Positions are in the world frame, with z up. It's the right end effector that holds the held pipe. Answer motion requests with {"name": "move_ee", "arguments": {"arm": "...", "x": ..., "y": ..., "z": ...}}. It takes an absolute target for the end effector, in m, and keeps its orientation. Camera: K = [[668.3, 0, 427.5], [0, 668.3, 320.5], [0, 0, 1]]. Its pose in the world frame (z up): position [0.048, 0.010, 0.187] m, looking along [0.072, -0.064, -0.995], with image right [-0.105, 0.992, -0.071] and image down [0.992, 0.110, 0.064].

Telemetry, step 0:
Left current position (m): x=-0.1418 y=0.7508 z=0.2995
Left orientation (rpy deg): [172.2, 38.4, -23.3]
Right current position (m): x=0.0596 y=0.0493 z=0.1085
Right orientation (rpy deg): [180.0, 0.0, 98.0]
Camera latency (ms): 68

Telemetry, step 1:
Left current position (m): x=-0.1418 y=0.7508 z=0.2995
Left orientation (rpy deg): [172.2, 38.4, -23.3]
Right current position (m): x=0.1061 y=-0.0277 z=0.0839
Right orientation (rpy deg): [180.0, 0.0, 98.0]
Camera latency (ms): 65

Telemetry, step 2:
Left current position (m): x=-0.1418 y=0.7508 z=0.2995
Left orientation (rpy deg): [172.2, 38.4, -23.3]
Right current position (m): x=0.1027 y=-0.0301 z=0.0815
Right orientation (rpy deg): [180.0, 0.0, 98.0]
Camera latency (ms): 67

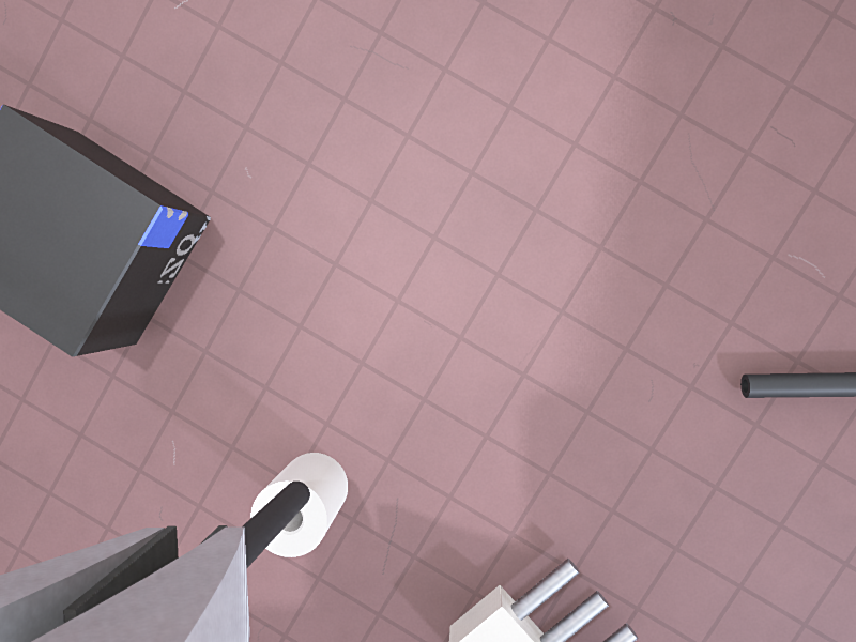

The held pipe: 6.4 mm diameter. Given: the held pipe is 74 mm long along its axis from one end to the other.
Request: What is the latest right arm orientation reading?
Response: [180.0, 0.0, 98.0]
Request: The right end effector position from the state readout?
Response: x=0.1027 y=-0.0301 z=0.0815
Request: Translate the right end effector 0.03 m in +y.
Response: {"name": "move_ee", "arguments": {"arm": "right", "x": 0.1027, "y": -0.0001, "z": 0.0815}}
